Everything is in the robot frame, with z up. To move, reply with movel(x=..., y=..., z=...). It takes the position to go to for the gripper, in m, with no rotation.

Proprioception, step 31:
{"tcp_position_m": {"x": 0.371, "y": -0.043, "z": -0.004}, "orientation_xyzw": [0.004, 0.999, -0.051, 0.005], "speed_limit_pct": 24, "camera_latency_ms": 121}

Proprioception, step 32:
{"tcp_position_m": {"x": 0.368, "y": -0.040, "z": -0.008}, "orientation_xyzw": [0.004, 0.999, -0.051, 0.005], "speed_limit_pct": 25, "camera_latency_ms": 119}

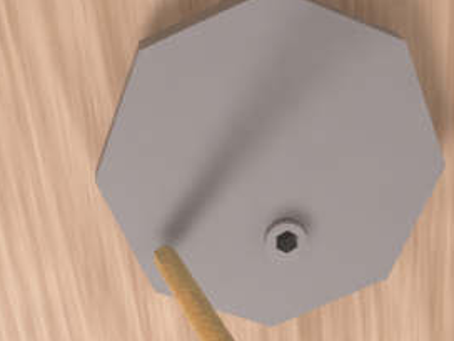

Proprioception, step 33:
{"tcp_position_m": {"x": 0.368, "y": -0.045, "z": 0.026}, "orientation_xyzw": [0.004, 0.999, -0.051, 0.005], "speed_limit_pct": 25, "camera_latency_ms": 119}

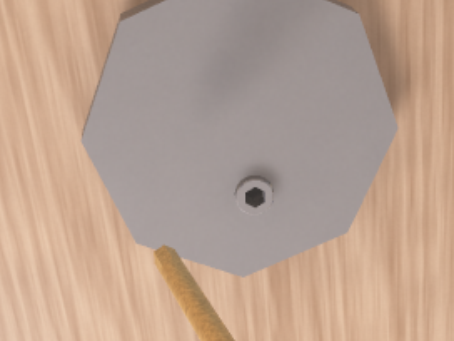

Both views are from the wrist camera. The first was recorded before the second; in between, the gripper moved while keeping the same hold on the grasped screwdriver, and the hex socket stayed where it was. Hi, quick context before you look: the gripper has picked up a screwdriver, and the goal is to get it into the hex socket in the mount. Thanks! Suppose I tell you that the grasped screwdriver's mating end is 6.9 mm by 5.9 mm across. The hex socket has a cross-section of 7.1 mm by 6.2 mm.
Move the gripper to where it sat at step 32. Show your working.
Now at {"x": 0.368, "y": -0.045, "z": 0.026}
Move by {"x": 0.000, "y": 0.005, "z": -0.034}
x: 0.368 + 0.000 = 0.368
y: -0.045 + 0.005 = -0.040
z: 0.026 - 0.034 = -0.008
Answer: movel(x=0.368, y=-0.040, z=-0.008)
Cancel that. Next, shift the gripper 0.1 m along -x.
movel(x=0.268, y=-0.045, z=0.026)
